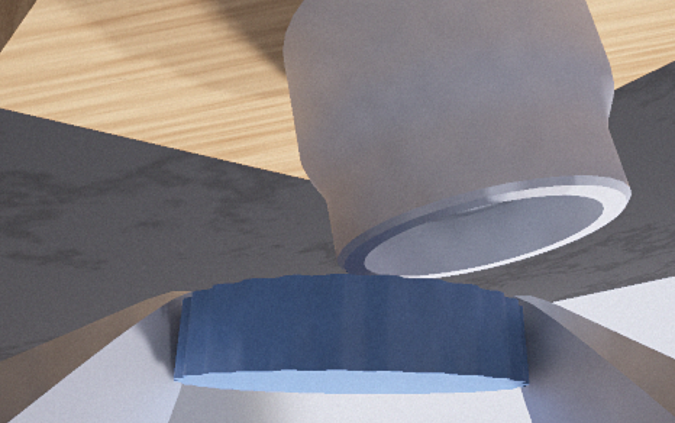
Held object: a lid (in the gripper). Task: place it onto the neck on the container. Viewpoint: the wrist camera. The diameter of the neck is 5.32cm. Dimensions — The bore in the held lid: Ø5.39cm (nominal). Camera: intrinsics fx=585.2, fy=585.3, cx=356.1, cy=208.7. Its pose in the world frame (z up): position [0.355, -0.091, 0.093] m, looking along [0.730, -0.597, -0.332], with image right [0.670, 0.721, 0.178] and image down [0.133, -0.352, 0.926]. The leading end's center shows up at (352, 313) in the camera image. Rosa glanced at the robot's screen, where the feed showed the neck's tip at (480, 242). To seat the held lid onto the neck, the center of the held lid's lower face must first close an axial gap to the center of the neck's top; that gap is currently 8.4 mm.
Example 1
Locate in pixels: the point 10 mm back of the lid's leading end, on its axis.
(351, 371)
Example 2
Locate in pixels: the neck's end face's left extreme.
(346, 270)
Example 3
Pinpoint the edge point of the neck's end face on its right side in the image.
(620, 212)
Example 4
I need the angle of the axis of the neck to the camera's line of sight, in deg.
76.3 deg
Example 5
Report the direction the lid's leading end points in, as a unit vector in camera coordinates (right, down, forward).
[0.01, -0.94, 0.35]
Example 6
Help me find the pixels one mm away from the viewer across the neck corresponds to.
1.4
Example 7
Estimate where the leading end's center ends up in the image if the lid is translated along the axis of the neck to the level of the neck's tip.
(344, 268)
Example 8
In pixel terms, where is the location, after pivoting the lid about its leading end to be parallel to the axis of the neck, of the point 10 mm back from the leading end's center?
(362, 370)
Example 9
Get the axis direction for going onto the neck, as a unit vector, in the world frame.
[0.00, 0.00, -1.00]
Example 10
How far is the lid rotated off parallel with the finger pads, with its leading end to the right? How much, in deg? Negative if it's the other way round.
0.0
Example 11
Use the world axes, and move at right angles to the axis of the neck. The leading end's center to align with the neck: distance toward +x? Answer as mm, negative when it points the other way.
15.8
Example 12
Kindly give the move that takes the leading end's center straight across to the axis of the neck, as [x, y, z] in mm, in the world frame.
[15.8, 20.1, 0.0]
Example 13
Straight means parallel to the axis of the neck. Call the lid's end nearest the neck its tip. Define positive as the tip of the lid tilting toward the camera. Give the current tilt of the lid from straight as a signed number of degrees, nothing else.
-2.2
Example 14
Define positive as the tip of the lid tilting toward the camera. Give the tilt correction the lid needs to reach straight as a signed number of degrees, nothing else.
2.2
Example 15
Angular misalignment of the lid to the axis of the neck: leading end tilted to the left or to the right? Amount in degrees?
right, 10.7 deg
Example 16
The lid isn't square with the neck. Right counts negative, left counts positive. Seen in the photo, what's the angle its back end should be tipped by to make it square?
-10.7°
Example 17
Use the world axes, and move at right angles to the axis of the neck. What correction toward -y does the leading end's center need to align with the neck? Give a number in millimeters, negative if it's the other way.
-20.1
